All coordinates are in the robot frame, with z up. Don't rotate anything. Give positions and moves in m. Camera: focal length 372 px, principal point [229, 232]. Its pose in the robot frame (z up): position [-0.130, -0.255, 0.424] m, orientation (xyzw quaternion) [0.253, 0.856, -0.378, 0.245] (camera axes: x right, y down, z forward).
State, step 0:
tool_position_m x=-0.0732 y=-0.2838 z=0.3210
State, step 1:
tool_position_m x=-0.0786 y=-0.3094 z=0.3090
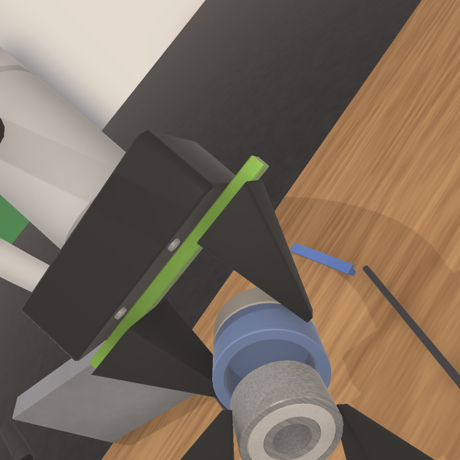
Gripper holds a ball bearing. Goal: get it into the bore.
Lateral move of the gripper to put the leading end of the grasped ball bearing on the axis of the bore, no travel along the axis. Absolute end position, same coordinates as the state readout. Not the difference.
x=-0.0786 y=-0.3100 z=0.3105
